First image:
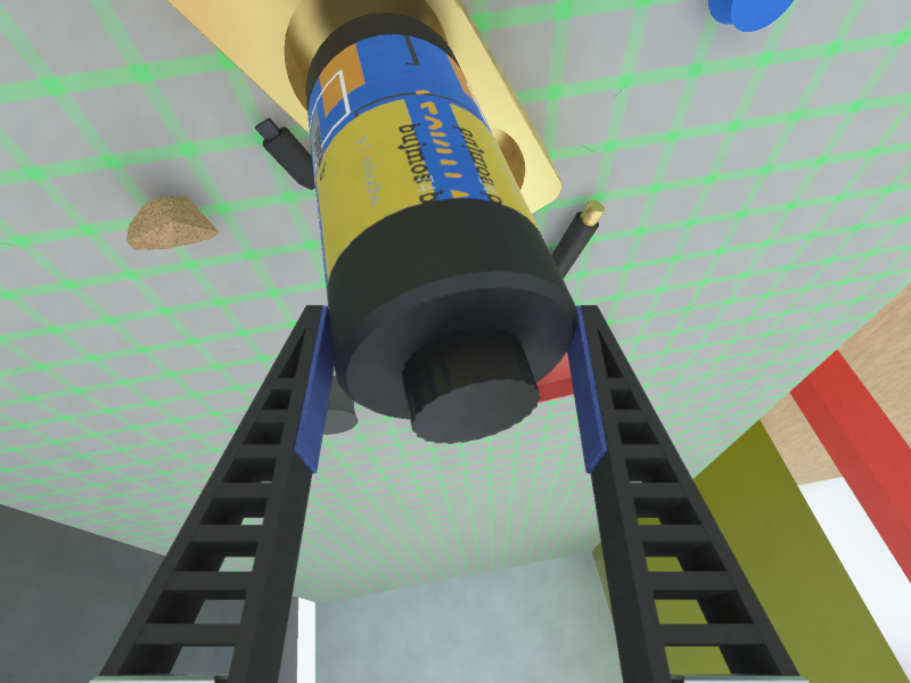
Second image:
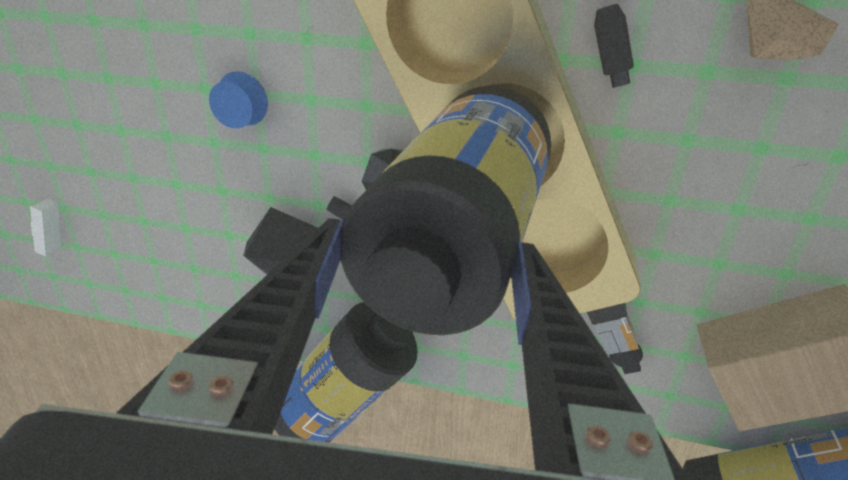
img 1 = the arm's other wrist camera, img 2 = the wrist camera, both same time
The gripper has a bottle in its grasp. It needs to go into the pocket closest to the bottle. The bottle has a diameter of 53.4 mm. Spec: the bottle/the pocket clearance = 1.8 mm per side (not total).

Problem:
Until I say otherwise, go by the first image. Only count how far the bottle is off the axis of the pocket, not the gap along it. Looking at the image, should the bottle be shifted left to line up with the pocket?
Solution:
Yes

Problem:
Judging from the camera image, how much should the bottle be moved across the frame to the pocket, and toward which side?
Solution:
4 mm toward the left

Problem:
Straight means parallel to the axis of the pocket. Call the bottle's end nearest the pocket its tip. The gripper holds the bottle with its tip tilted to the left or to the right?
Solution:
The tip is tilted to the left.

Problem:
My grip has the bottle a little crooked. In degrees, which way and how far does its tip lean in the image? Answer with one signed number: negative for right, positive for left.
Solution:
4°

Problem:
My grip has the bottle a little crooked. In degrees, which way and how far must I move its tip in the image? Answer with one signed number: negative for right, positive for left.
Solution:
-4°

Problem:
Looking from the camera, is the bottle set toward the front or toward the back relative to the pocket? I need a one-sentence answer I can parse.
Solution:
It is set toward the back.

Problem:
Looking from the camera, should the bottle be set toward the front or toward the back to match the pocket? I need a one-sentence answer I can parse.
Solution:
It should be set toward the front.
